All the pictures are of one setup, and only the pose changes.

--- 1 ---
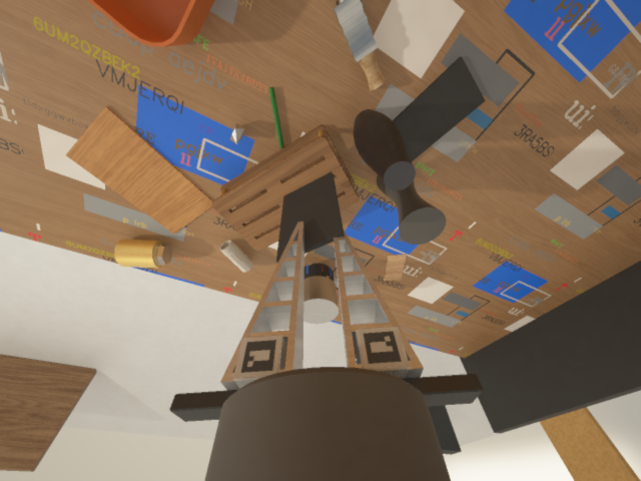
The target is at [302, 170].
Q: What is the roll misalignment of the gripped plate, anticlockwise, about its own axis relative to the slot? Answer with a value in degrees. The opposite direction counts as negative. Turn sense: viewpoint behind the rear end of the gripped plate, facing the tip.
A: -1
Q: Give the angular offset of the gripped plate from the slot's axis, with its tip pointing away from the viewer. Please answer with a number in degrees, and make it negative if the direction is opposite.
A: -2
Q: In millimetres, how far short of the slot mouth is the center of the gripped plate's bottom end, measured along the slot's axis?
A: 25.5 mm

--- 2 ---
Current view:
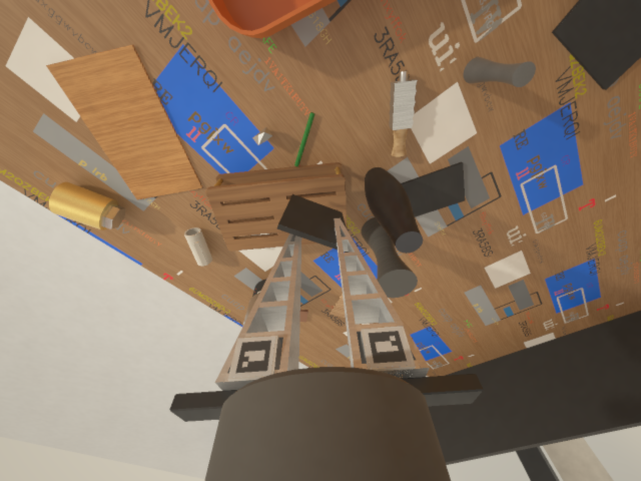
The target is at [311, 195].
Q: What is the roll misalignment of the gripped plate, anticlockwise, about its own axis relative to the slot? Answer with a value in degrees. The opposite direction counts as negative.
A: -26
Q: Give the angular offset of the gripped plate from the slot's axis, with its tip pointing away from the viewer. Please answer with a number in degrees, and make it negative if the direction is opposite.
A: 13
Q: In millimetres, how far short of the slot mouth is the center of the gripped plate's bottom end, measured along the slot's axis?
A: 21.3 mm

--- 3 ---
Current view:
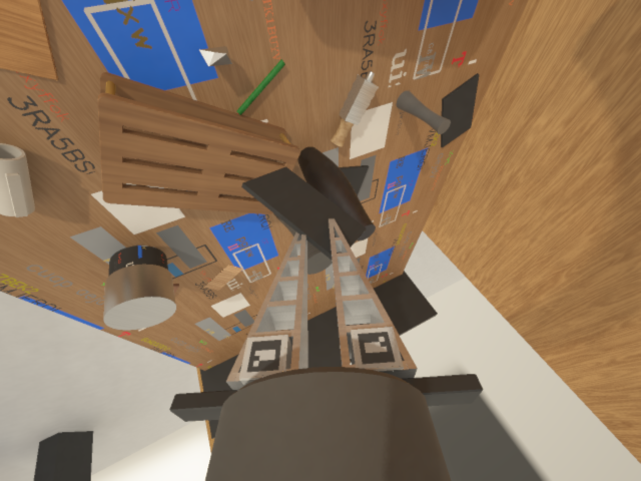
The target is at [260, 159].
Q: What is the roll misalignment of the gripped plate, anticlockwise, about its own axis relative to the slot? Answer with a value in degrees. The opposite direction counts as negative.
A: 6
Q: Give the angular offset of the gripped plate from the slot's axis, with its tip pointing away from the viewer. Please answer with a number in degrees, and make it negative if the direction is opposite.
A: -23
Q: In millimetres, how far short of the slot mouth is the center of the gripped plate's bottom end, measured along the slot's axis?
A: 33.7 mm

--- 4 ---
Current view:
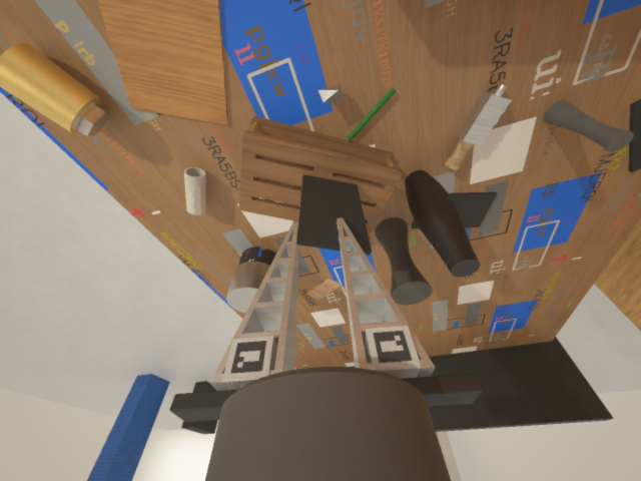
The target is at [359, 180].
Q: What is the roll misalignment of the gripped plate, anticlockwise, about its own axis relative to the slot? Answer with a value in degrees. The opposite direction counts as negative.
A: 3
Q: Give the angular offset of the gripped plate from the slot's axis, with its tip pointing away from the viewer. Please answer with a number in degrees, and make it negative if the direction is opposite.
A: 0
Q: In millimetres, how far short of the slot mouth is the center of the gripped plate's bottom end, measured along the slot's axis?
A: 1.4 mm
